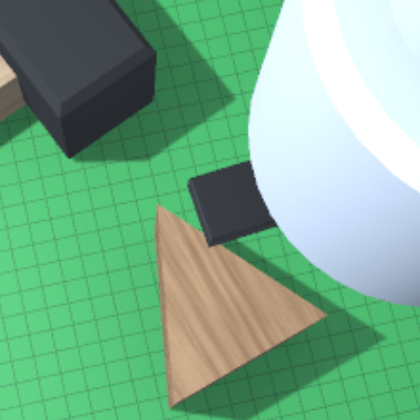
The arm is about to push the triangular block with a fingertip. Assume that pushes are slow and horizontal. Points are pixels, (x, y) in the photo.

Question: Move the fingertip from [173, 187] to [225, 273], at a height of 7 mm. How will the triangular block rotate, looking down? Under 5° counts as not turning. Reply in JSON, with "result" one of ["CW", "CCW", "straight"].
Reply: {"result": "straight"}
